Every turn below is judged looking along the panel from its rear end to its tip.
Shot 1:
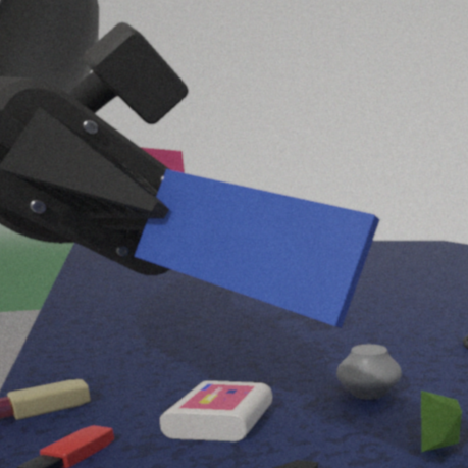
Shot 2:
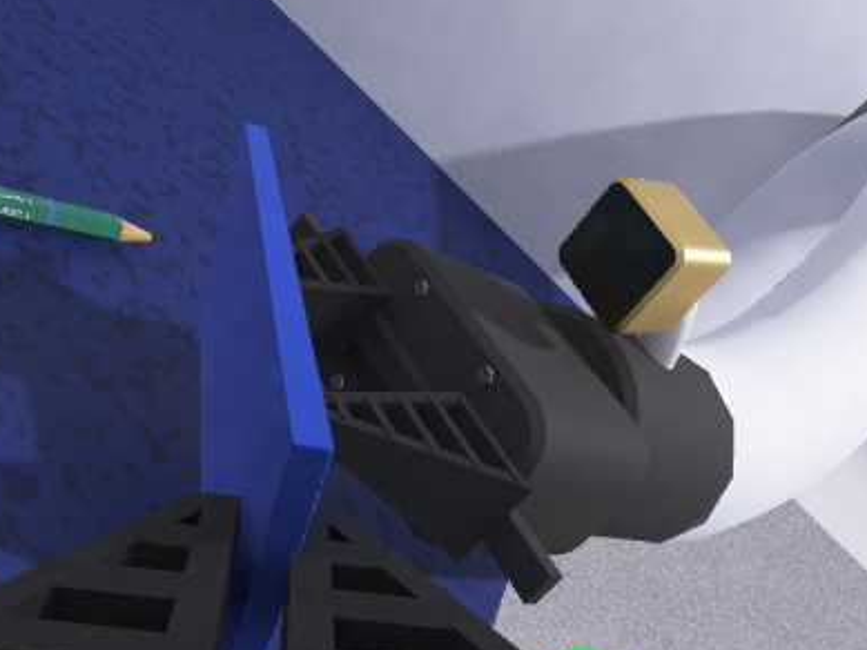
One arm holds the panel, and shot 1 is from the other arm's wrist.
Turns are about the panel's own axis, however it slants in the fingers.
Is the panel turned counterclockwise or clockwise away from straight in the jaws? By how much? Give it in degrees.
clockwise, 9 degrees
